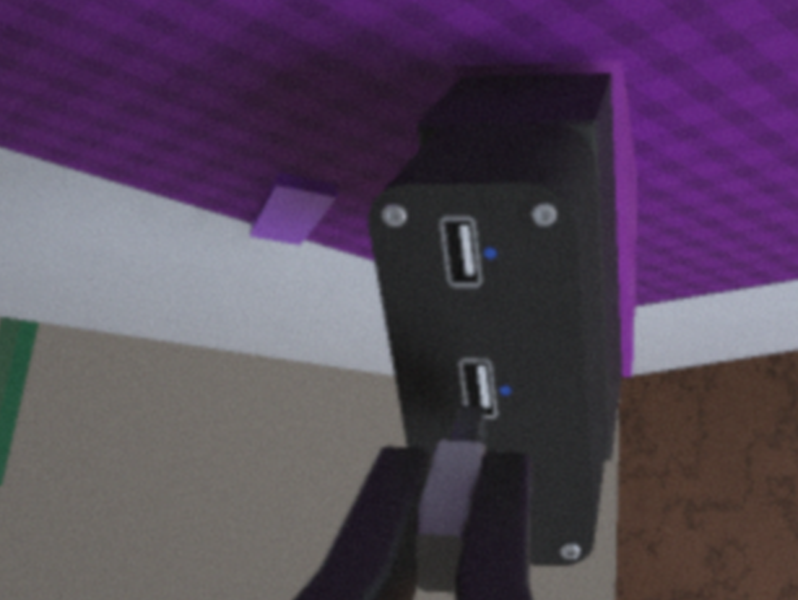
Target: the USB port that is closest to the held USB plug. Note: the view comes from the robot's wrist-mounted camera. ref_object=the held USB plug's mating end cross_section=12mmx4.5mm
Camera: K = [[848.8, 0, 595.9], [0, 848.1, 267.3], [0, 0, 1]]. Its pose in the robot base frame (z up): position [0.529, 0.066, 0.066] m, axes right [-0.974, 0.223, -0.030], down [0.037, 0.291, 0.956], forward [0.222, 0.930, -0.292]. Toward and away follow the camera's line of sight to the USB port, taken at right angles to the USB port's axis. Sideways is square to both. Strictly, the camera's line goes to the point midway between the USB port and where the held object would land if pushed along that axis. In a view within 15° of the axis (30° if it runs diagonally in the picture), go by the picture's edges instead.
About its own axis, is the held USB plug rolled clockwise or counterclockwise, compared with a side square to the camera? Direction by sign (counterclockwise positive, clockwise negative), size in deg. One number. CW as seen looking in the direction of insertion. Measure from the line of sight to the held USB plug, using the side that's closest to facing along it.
12
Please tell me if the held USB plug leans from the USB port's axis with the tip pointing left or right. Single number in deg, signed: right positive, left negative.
-3
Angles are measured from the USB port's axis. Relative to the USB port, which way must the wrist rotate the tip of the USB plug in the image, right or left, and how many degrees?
Right, 3 degrees
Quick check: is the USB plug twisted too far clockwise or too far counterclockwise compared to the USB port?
clockwise
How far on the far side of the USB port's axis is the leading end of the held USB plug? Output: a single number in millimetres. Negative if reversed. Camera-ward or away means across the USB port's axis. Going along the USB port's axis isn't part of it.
3
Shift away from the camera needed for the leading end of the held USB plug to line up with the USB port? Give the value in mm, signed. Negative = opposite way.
-3
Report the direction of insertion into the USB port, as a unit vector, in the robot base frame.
[0.09, 0.73, -0.68]
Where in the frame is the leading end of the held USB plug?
(472, 431)
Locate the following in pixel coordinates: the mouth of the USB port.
(478, 389)
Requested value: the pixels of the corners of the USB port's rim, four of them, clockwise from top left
(461, 361), (488, 361), (494, 415), (469, 415)
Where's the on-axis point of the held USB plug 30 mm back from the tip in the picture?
(443, 546)
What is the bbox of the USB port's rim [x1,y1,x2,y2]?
[461, 361, 494, 415]
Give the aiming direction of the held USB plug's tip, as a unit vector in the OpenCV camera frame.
[0.02, -0.43, 0.90]
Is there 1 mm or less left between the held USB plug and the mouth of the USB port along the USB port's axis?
no
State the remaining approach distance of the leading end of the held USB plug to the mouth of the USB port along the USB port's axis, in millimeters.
10 mm
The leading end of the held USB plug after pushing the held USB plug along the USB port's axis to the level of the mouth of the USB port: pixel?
(483, 401)
